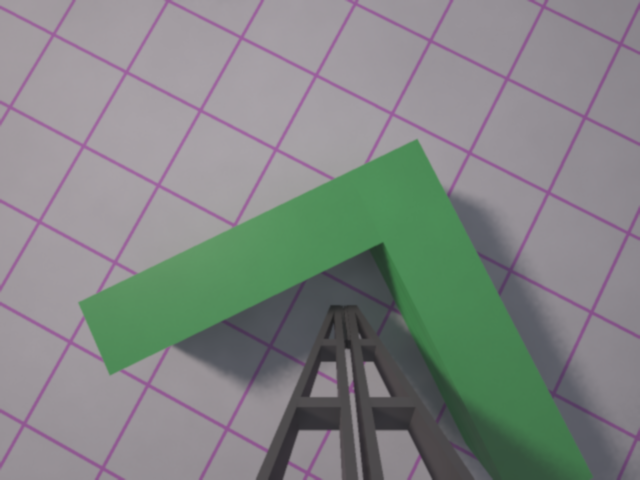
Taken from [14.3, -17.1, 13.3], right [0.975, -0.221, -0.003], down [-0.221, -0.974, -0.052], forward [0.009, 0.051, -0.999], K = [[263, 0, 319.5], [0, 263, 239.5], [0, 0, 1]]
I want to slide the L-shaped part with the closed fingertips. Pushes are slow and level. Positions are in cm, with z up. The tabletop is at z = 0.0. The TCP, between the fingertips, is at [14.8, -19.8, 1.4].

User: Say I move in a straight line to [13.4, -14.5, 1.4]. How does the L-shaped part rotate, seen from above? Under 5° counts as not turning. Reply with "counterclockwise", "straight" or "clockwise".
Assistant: clockwise

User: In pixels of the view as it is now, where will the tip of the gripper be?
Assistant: [289, 203]

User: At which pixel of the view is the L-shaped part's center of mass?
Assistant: [354, 291]

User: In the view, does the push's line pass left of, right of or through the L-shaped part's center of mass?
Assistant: Left of it

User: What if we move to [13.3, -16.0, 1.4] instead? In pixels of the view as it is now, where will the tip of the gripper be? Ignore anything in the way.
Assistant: [292, 235]

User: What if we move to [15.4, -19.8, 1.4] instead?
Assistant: [357, 307]
